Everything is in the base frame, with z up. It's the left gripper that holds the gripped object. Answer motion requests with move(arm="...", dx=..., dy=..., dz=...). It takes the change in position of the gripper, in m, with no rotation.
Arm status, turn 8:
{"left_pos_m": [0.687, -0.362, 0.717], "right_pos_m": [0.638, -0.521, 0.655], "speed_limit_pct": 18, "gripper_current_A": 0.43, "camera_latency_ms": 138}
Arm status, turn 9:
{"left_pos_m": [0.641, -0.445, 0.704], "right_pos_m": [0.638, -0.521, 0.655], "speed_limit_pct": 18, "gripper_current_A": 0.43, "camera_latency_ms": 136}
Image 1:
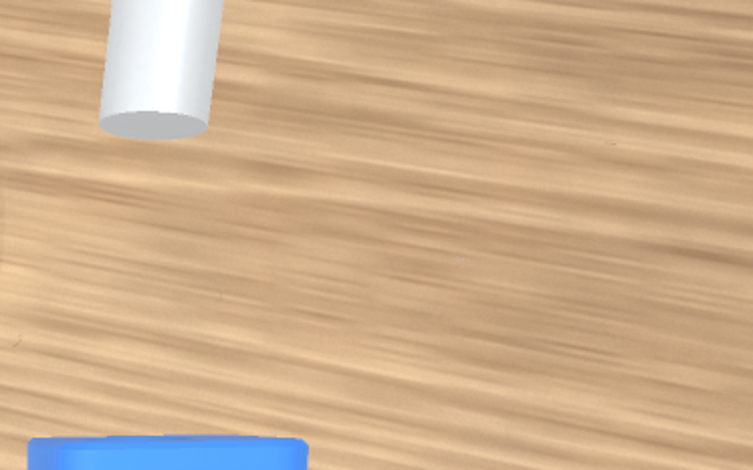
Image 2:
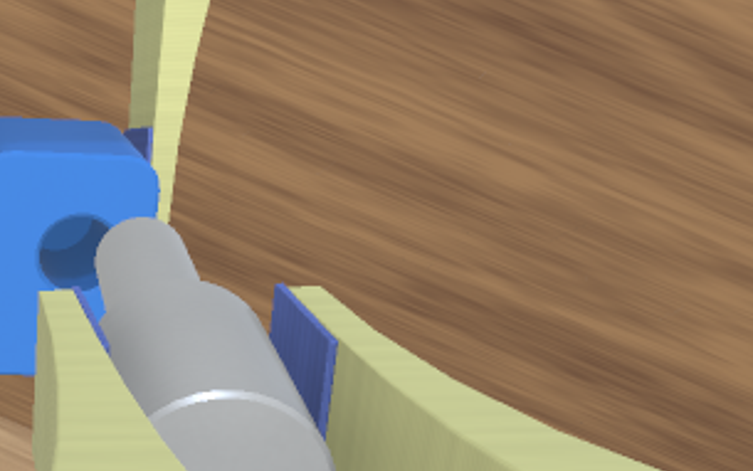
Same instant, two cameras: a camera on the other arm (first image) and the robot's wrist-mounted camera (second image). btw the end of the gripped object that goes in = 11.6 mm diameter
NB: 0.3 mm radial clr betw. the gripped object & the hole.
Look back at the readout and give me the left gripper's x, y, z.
[0.641, -0.445, 0.704]
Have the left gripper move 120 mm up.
move(arm="left", dx=0.000, dy=0.000, dz=0.120)
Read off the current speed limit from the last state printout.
18%
